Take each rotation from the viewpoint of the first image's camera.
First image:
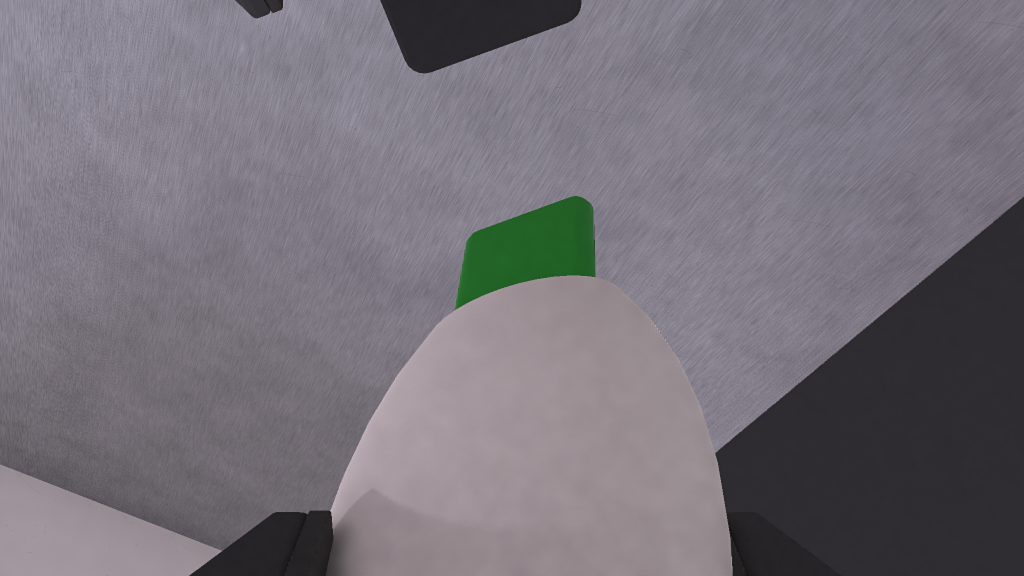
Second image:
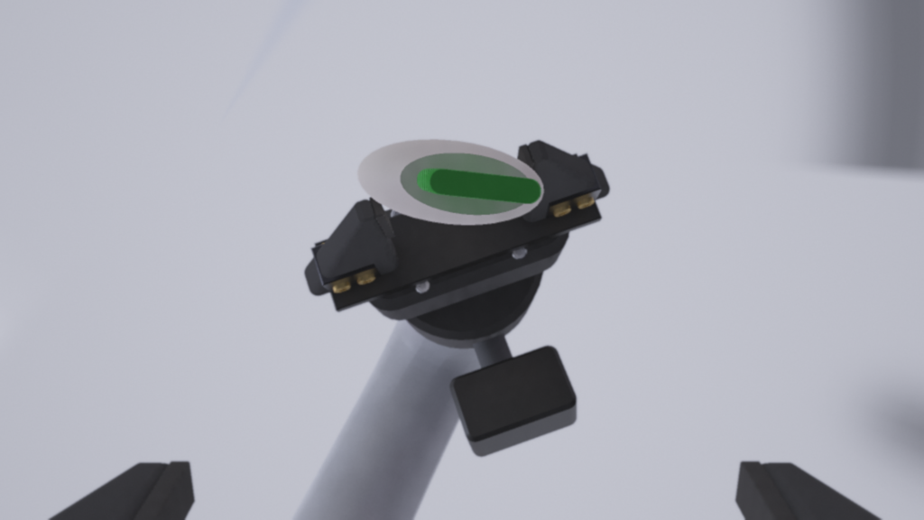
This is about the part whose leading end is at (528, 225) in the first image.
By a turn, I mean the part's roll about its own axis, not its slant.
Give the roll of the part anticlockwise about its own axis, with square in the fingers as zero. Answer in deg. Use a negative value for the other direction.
25
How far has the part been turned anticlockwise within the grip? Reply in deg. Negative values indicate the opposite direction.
25
